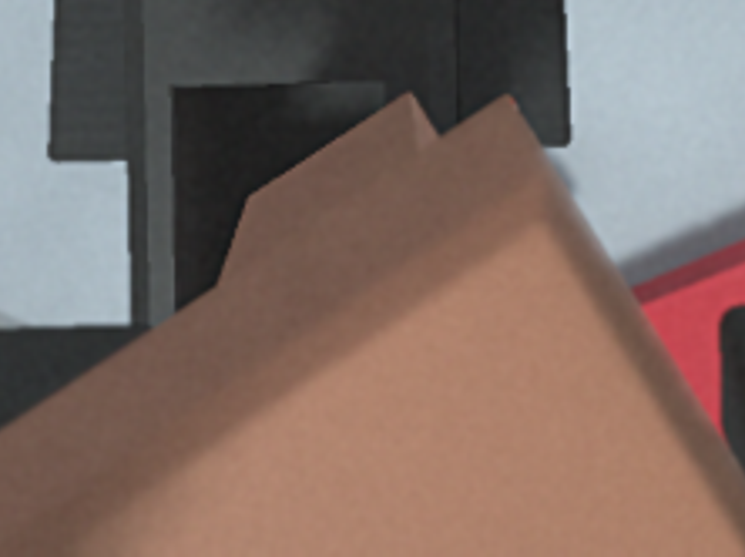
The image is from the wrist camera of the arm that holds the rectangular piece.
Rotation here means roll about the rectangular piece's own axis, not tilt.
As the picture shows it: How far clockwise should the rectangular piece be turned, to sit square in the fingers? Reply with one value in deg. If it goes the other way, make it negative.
30.9

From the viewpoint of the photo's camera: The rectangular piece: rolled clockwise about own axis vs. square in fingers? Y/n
no

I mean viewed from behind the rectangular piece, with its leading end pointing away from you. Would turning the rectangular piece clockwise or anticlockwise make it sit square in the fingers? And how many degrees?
clockwise, 30.9 deg
